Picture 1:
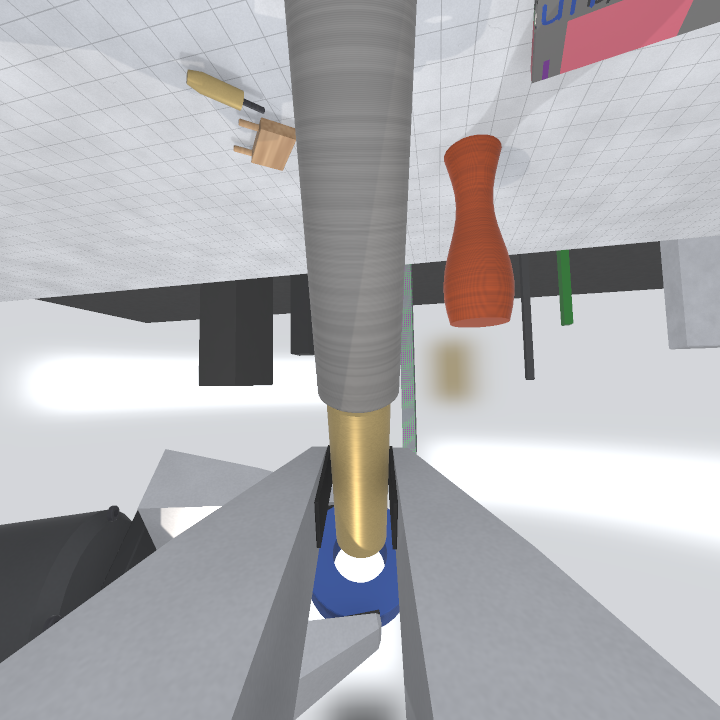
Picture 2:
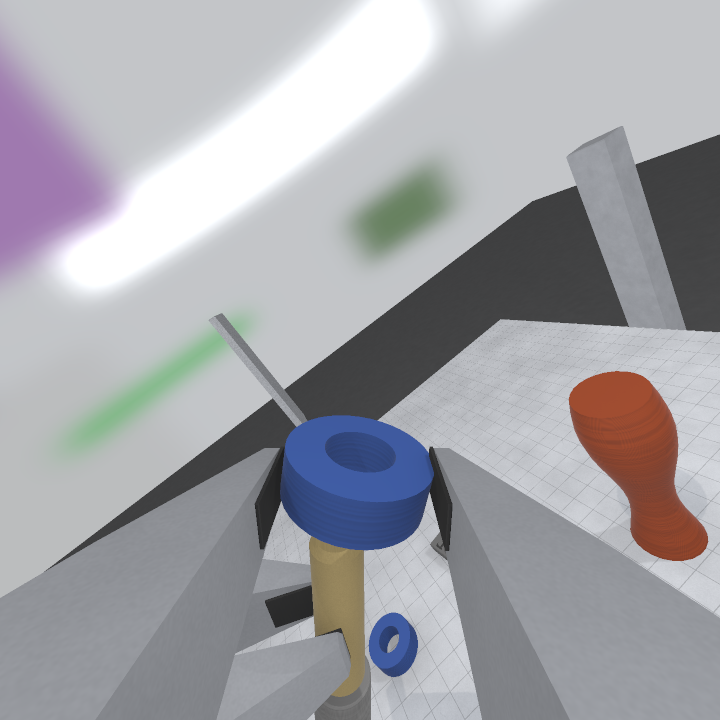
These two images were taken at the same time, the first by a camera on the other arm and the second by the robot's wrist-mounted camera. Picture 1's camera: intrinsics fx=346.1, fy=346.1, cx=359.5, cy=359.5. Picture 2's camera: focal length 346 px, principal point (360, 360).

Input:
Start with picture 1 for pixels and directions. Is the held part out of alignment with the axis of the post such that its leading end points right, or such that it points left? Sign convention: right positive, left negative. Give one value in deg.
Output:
2

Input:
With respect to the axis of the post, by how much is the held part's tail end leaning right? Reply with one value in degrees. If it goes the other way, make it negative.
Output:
-2

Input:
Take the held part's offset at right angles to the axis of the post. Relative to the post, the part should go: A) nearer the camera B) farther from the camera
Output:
A

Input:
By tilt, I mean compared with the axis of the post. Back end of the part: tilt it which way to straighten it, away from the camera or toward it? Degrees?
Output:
Toward the camera, 10°

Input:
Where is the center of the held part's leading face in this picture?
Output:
(360, 551)

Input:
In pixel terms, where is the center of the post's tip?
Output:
(361, 537)

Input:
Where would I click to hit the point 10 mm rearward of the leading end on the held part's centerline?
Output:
(359, 564)

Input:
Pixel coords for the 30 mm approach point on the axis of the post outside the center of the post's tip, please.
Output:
(362, 592)

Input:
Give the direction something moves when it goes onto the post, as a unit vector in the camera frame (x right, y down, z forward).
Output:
[-0.01, -0.88, -0.47]

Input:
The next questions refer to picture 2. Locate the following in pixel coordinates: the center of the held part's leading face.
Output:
(352, 492)

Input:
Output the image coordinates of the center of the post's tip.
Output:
(336, 536)

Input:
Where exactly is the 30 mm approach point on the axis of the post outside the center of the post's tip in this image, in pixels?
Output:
(332, 442)

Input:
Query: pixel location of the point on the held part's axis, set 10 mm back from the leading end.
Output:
(358, 460)

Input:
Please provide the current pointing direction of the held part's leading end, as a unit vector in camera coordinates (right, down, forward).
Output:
[-0.17, 0.94, 0.29]

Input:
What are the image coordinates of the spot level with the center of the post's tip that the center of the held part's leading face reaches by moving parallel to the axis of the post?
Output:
(353, 535)

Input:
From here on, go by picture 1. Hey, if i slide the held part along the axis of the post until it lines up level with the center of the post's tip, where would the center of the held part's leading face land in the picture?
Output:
(359, 524)

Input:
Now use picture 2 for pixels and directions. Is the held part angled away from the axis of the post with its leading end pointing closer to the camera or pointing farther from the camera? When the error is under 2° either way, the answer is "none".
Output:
none
